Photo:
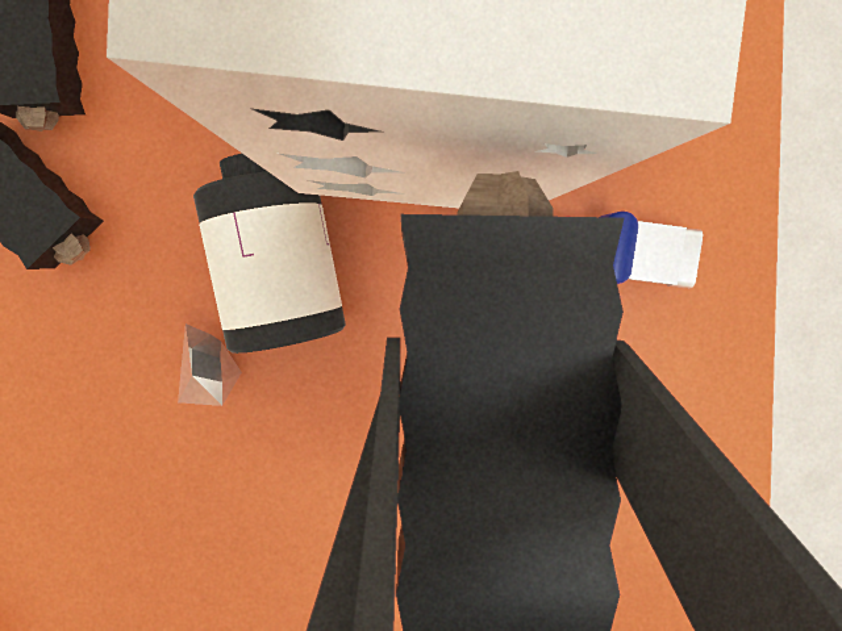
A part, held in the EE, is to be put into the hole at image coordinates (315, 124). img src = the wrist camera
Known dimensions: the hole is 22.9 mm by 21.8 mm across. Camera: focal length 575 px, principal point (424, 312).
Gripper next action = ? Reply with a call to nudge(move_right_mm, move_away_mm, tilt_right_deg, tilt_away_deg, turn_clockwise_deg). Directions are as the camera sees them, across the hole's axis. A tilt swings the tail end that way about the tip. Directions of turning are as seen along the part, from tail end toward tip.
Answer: nudge(-34.1, -4.5, -4, 5, 1)
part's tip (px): (502, 178)
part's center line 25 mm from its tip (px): (500, 313)
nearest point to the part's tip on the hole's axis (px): (313, 155)
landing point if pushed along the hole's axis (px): (505, 149)
